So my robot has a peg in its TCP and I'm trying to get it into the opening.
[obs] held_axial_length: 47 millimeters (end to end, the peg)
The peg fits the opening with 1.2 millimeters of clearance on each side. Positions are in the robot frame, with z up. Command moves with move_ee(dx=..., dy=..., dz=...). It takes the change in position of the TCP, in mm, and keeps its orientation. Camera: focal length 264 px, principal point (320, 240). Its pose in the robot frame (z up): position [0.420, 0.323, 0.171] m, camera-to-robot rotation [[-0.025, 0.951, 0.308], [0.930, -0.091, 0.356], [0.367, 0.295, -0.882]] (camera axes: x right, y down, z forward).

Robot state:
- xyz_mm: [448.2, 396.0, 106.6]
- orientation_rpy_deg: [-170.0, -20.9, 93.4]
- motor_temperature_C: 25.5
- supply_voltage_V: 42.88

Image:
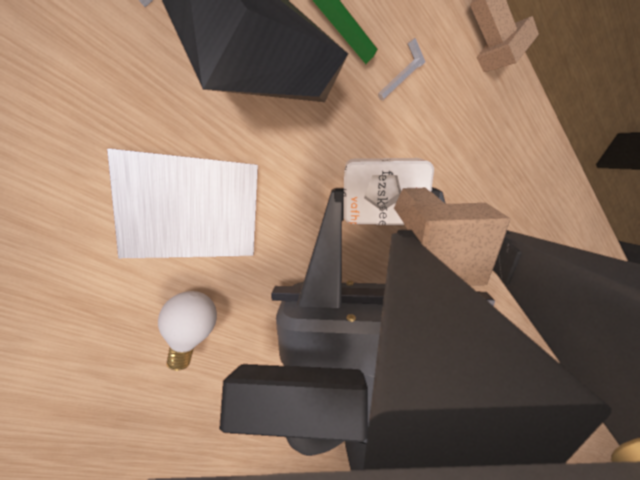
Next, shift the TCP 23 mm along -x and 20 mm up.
move_ee(dx=-23.0, dy=0.0, dz=20.0)
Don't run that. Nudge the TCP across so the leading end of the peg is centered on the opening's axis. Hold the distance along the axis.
move_ee(dx=-2.1, dy=-10.7, dz=-5.1)
